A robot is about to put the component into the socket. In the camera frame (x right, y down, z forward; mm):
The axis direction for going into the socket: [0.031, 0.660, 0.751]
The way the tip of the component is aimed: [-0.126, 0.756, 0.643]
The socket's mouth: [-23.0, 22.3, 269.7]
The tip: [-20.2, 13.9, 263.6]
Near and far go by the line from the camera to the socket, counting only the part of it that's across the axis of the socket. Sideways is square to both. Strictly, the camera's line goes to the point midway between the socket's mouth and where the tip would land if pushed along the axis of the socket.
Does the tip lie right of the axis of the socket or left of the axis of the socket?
right

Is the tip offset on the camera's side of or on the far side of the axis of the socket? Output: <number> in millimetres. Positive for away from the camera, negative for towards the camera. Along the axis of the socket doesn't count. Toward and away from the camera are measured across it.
+1.7

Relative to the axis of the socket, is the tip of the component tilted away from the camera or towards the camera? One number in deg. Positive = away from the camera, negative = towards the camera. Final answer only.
-7

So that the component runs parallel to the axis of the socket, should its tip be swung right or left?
right
